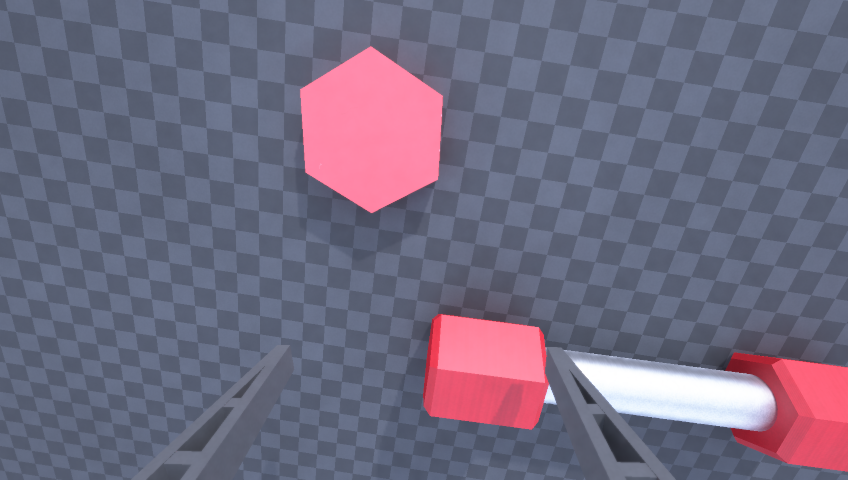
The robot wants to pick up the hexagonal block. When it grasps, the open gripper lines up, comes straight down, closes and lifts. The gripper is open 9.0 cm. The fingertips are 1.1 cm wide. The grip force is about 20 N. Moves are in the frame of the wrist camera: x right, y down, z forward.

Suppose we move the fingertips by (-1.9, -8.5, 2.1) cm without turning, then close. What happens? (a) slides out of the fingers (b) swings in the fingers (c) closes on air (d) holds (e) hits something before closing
d
